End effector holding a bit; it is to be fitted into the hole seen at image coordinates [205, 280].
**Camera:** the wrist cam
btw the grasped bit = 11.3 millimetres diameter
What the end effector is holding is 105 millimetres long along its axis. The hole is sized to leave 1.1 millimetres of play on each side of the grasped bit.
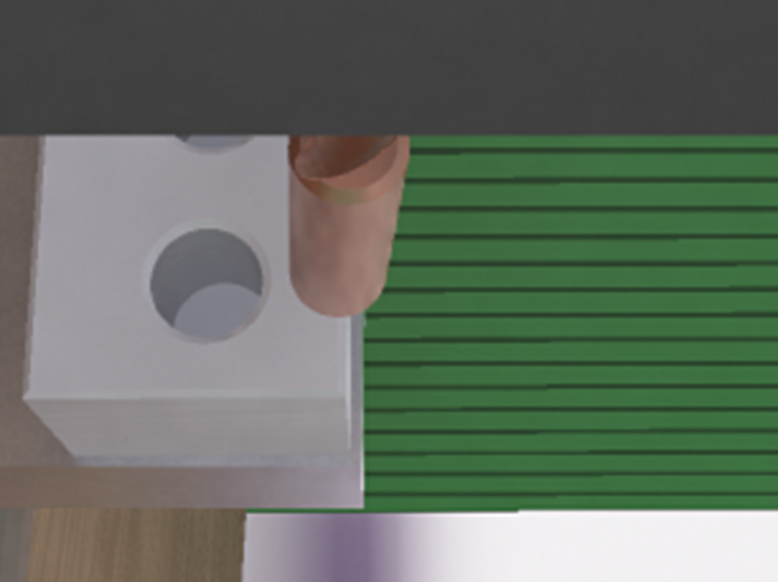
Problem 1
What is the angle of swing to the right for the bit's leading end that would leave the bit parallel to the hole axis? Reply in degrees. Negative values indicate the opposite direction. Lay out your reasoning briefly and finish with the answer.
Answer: Leading end at (337, 272)
30 mm back along its center line: (344, 197)
If it were straight, that would be at (330, 191)
The difference has a component of 12.1 px to the right
At about 9.94 px/mm, that's 12.1 / 9.94 = 1.2 mm
Its tail end leans asin(1.2 / 30) = 2° that way, so its leading end points to the left
So: 2
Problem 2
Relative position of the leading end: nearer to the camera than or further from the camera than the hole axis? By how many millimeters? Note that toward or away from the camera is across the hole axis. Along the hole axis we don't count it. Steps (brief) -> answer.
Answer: Leading end at (337, 272), hole at (205, 280)
Gap along the axis ≈ 5.8 mm
Pushed straight in, it lands at (338, 285)
Its miss has a component of 33.5 px nearer to the camera
Scale that way ≈ 8.11 px/mm
Offset = 33.5 / 8.11 = 4.1 mm
So: nearer, 4.1 mm
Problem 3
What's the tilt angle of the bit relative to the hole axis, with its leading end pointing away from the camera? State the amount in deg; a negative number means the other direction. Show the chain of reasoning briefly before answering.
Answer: If it were straight, the bit would be seen about 16° from end-on
It's seen about 15° from end-on
Its tail end leans 16 - 15 = 1° nearer to the camera, so its leading end points further from the camera
So: 1
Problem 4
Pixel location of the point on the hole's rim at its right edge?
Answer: (261, 268)
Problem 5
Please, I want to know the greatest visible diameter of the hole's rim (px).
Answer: 114 px
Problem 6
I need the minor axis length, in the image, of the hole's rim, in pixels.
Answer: 108 px
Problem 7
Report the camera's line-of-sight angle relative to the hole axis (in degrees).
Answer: 16 degrees
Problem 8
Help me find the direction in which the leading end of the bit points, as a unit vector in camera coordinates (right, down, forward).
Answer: [-0.05, 0.34, 0.94]
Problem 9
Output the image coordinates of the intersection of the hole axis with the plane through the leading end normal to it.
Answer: (201, 267)
